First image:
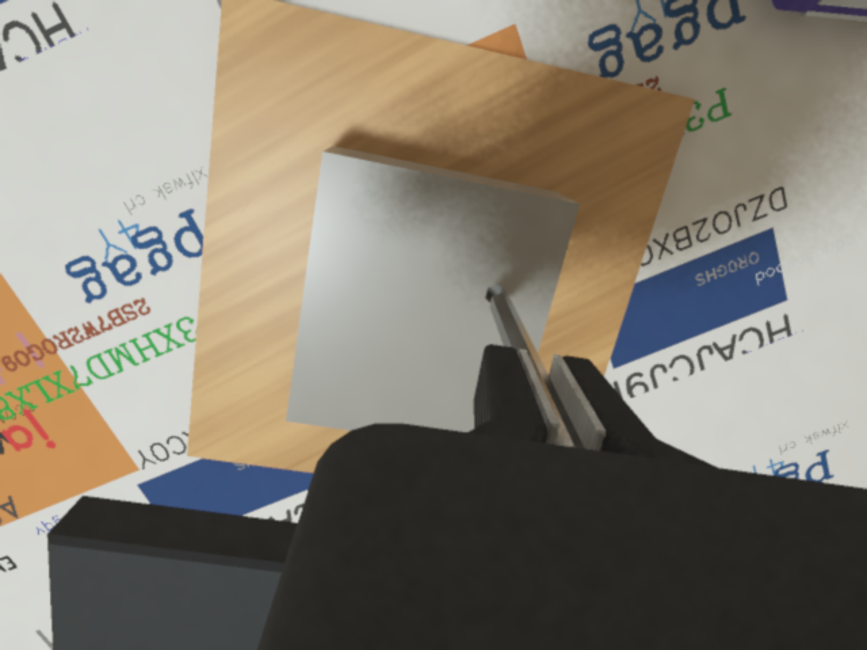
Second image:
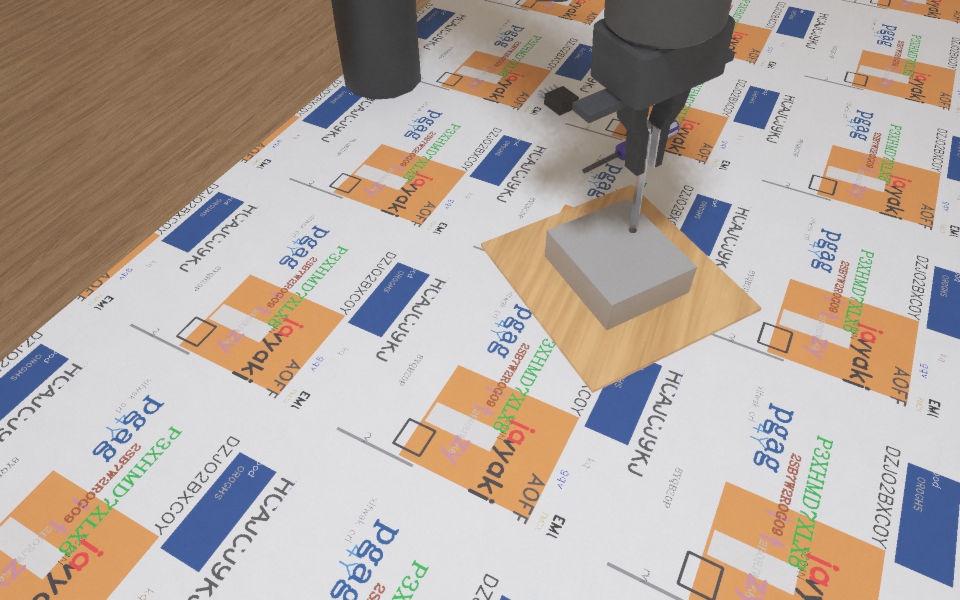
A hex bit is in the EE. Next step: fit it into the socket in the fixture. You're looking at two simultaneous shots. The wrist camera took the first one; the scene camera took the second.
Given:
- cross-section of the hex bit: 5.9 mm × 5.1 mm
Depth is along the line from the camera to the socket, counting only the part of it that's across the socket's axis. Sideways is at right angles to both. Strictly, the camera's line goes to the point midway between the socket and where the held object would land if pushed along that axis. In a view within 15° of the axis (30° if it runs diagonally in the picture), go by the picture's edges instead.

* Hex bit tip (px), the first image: (500, 302)
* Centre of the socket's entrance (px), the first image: (495, 294)
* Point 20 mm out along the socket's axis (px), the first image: (509, 318)
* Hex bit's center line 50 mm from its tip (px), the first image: (532, 379)
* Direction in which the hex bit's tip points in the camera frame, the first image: [-0.01, -0.32, 0.95]
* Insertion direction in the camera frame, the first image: [-0.07, -0.34, 0.94]
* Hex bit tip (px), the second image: (634, 222)
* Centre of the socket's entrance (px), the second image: (632, 230)
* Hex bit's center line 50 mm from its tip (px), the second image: (642, 164)
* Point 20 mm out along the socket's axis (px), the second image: (637, 208)
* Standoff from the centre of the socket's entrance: 7.4 mm
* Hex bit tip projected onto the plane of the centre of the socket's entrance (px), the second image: (632, 230)
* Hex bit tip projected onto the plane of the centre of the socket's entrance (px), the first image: (495, 294)
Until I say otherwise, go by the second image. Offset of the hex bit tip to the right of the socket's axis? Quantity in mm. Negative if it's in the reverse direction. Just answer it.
-0.1
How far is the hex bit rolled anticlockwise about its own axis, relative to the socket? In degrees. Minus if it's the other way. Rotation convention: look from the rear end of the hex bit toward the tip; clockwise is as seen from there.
2
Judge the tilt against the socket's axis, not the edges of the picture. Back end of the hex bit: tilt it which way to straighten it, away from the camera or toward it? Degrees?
Away from the camera, 2°
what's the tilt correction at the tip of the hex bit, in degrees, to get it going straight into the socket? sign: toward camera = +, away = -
+2°
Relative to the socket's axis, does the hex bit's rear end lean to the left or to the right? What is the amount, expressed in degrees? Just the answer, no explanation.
Left, 3°
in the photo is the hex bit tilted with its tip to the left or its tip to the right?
right
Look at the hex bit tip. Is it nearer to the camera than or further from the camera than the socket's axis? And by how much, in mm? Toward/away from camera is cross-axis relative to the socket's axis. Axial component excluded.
Nearer, 0.1 mm
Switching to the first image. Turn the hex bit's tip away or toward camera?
toward
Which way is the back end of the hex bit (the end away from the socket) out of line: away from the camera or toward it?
Toward it
